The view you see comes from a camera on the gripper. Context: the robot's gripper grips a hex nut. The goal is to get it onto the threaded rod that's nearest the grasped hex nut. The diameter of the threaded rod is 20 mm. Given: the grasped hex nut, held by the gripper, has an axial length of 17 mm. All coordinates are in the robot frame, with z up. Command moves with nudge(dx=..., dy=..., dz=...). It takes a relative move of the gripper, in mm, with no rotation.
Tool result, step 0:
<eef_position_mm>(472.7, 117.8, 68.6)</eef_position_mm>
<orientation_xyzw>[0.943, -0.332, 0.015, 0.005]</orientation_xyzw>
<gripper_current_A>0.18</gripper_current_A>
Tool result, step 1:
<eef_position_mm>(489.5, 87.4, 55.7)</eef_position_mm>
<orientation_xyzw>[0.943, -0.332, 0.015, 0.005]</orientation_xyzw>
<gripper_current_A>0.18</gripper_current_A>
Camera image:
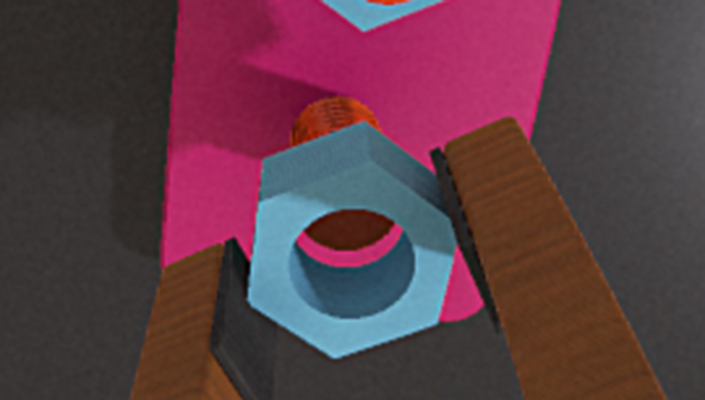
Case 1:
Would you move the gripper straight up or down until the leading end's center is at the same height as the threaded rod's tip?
nudge(dx=0.0, dy=0.0, dz=-3.9)
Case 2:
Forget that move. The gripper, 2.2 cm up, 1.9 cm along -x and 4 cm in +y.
nudge(dx=-19.0, dy=40.0, dz=22.0)
